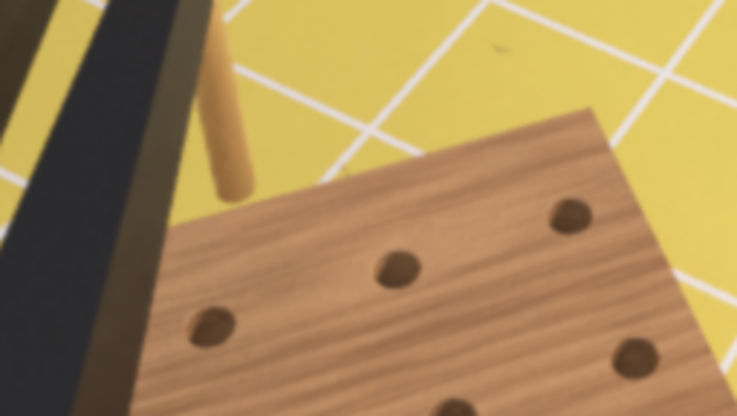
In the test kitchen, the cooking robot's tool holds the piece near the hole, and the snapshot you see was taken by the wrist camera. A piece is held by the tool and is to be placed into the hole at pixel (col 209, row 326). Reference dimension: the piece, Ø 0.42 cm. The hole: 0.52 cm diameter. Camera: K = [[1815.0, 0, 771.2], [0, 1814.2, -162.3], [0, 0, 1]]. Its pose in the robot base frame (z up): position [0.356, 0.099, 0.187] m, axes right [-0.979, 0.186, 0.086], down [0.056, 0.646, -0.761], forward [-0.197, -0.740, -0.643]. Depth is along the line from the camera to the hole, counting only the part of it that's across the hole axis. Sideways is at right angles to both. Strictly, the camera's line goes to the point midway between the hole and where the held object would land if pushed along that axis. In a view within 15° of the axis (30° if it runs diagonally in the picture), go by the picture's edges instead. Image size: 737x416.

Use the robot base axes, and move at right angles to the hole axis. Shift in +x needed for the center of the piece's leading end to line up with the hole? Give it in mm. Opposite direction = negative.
4
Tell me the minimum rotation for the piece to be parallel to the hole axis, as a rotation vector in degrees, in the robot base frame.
[1, -1, 0]
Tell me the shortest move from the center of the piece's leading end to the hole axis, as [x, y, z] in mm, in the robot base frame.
[3.9, 6.8, 0.0]
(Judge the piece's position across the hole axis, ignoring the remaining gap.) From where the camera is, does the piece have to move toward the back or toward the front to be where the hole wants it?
front
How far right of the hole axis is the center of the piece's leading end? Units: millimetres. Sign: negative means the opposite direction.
5
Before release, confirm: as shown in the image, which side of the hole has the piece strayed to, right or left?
Right
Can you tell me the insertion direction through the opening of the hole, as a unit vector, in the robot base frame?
[0.00, 0.00, -1.00]
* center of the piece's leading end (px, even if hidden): [236, 190]
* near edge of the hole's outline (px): [213, 346]
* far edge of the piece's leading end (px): [234, 177]
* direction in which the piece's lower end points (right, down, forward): [-0.06, 0.75, 0.66]
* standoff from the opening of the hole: 14 mm
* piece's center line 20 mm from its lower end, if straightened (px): [215, 59]
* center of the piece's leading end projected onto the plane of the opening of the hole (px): [249, 269]
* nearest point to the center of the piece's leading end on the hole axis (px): [194, 246]
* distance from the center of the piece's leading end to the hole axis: 8 mm
